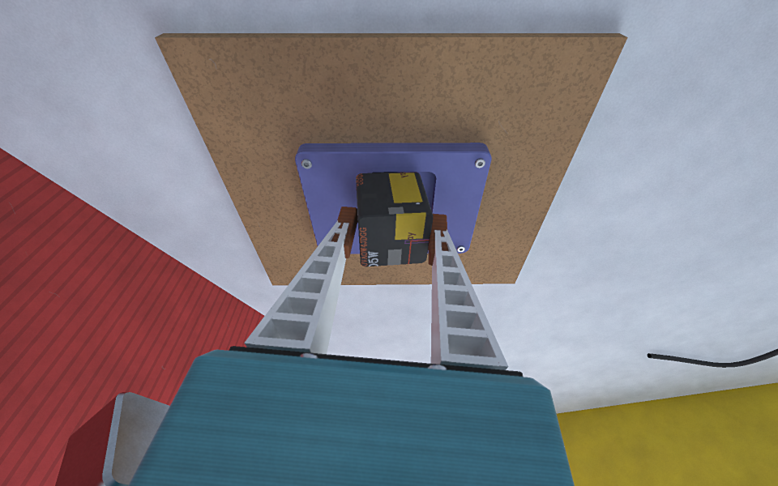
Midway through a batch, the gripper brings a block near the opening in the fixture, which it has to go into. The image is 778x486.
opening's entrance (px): (401, 199)
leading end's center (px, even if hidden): (387, 198)
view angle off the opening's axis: 38 degrees
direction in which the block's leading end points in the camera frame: [-0.12, -0.70, 0.71]
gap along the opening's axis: 3.0 mm
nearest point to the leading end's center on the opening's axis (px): (401, 203)
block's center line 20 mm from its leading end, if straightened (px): (387, 225)
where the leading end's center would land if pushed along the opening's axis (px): (387, 194)

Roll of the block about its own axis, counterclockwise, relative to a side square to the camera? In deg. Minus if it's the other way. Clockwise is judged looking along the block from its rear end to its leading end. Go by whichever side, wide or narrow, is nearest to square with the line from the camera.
-9

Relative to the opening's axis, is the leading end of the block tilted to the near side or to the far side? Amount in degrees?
1 degree to the far side

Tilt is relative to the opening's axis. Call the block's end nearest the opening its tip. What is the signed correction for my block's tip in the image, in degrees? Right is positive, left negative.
6°

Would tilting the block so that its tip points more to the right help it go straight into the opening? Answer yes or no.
yes

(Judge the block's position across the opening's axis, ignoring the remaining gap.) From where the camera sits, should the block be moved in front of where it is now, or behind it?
behind

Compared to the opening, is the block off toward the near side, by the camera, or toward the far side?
Toward the near side, 3.3 mm.

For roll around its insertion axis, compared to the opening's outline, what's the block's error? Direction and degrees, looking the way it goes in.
Clockwise 2°

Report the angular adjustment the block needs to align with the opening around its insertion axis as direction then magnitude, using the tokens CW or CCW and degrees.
CCW 2
